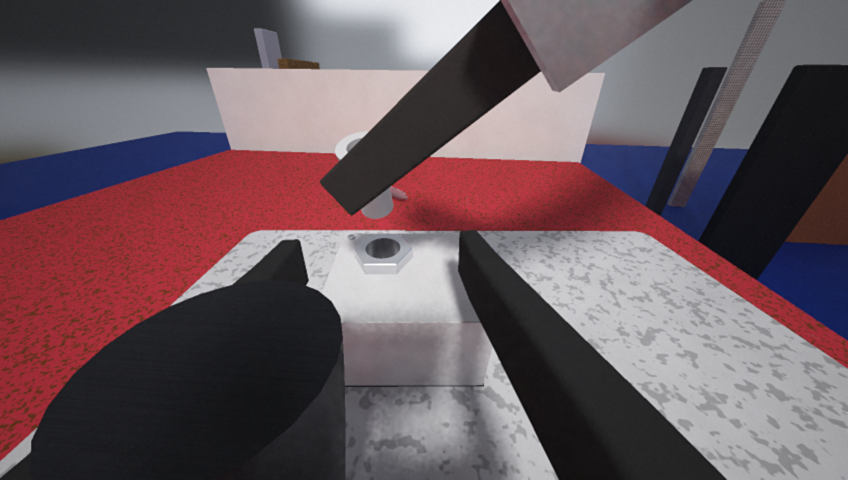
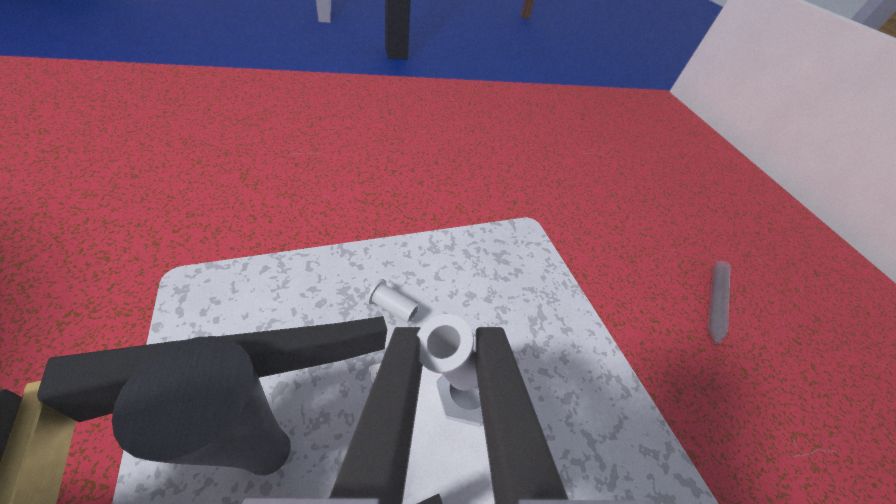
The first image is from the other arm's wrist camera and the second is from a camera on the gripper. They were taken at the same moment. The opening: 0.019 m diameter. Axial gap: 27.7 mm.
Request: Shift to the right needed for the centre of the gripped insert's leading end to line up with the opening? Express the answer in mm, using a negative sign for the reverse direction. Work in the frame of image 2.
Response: 3.8
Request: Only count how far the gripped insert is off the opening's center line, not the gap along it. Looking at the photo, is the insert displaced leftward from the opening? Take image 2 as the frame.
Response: Yes
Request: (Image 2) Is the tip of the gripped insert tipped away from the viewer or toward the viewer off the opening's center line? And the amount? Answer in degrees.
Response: 6° away
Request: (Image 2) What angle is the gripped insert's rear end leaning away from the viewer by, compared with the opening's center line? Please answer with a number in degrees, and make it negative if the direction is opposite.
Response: -6
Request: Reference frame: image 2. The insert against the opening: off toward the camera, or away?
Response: toward the camera
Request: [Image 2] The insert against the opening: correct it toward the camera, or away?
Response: away
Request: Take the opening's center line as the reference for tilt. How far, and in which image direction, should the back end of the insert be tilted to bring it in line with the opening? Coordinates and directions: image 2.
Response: 16° to the right
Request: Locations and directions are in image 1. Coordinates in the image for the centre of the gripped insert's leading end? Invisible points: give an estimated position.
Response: (377, 206)
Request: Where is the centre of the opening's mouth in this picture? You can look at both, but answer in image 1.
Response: (383, 247)
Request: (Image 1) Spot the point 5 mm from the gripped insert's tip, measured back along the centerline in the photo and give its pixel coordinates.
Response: (375, 199)
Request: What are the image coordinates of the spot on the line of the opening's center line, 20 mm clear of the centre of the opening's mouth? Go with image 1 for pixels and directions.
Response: (380, 216)
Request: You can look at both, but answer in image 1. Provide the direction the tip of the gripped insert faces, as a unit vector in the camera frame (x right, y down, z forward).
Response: [0.05, 0.61, 0.79]
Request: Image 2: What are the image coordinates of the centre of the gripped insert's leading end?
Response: (464, 371)
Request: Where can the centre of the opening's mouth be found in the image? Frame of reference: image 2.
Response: (469, 388)
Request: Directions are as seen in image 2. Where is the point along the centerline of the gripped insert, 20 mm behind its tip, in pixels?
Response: (453, 354)
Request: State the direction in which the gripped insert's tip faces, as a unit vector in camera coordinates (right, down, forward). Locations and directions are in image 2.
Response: [0.26, 0.58, 0.77]
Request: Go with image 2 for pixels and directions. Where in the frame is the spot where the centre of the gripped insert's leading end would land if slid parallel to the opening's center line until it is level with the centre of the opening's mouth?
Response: (460, 390)
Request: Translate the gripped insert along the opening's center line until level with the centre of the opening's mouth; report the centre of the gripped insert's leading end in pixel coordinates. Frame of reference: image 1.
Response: (381, 252)
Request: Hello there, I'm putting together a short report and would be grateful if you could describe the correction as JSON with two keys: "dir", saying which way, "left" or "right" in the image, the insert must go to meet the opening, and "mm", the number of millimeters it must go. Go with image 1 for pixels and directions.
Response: {"dir": "right", "mm": 1.0}
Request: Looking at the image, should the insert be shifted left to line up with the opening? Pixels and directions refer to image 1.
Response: No
